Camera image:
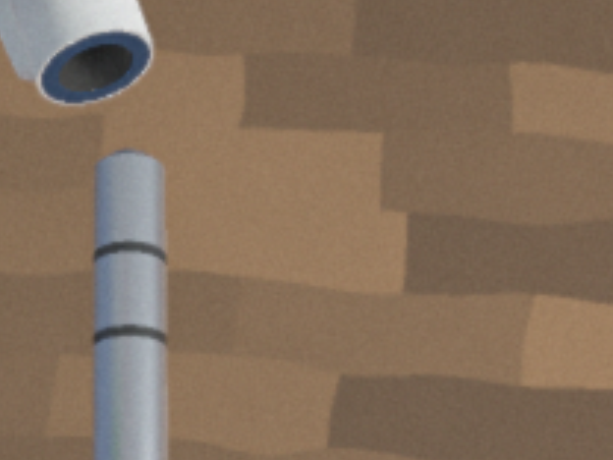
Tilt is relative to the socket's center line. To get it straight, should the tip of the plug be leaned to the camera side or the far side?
Lean it 3° to the camera side.

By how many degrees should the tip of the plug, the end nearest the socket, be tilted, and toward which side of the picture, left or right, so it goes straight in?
18° to the left
